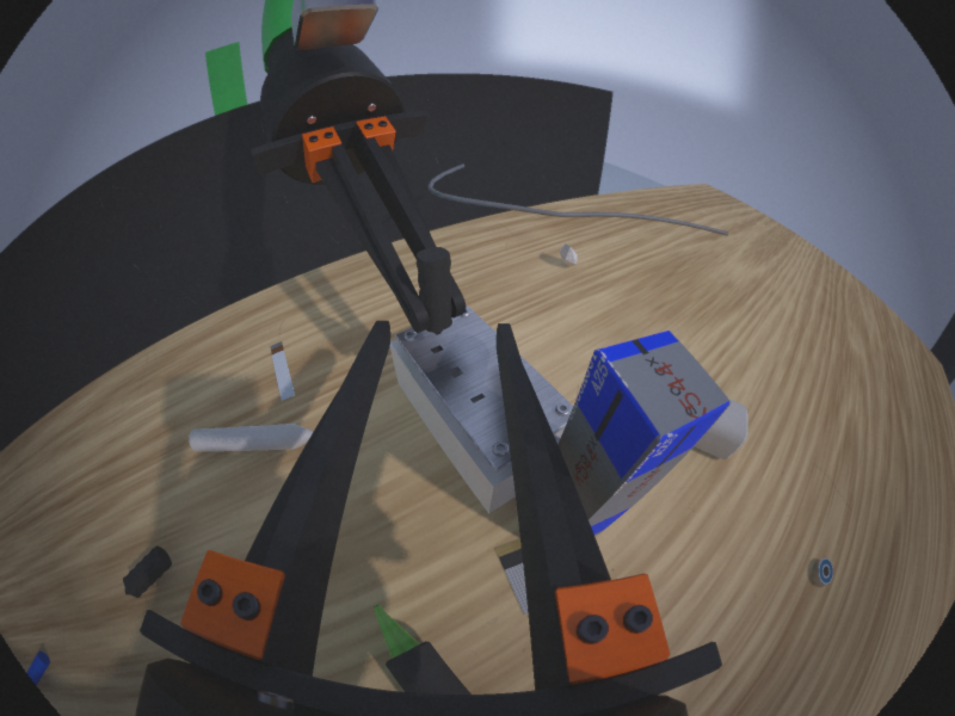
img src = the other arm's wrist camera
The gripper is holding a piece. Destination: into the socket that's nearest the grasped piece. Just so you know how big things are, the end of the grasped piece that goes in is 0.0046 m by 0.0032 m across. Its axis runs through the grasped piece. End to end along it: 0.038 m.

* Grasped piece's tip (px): [437, 333]
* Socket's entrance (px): [436, 349]
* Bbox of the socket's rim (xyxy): [430, 344, 443, 354]
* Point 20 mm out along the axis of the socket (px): [433, 313]
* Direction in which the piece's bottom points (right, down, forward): [-0.01, 0.70, 0.71]
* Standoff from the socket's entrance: 8 mm
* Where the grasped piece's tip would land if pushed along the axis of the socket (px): [438, 347]
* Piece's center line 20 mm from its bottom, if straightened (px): [434, 295]
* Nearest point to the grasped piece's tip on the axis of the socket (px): [435, 336]
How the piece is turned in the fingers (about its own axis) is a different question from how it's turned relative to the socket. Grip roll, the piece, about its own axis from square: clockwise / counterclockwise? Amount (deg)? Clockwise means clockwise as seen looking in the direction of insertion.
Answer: Hard to tell from this view: somewhere between 15 degrees clockwise and 23 degrees counterclockwise. A closer look or another angle would help.
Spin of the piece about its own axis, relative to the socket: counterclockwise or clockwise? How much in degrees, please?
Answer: Unclear from this view: somewhere between 20 degrees clockwise and 19 degrees counterclockwise. I'd look again from closer, or from another side.
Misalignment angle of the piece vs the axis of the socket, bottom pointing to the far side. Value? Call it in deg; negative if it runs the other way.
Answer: 0
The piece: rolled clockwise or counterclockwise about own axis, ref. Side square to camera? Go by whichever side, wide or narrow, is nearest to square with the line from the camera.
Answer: Counterclockwise
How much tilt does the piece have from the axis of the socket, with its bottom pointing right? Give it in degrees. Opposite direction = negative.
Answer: -1
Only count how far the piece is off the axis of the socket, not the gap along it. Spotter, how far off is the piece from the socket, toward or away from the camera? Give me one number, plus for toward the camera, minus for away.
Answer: -1 mm
